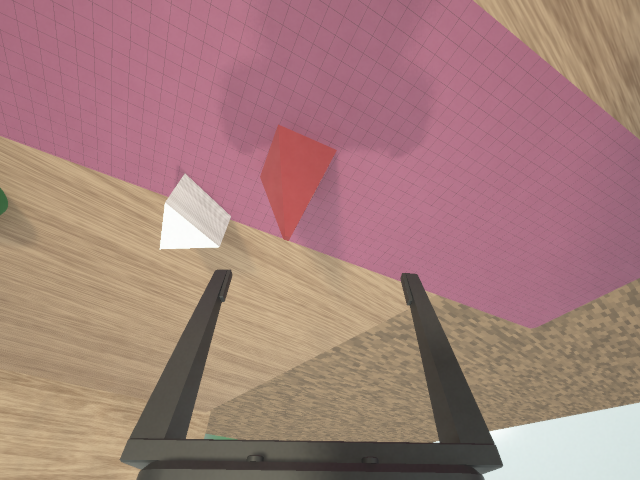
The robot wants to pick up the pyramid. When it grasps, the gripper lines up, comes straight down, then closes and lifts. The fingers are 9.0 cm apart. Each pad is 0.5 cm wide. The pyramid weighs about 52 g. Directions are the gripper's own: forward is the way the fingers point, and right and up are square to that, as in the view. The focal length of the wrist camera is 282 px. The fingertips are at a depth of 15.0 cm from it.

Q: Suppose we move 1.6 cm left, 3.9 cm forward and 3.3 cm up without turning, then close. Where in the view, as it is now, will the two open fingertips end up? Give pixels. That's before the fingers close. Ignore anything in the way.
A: (207, 178) and (370, 182)

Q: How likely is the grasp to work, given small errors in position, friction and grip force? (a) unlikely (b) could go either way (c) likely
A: a

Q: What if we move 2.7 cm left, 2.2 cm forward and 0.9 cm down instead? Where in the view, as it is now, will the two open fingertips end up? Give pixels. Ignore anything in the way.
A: (198, 251) and (345, 254)

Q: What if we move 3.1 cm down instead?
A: (242, 304) and (389, 307)
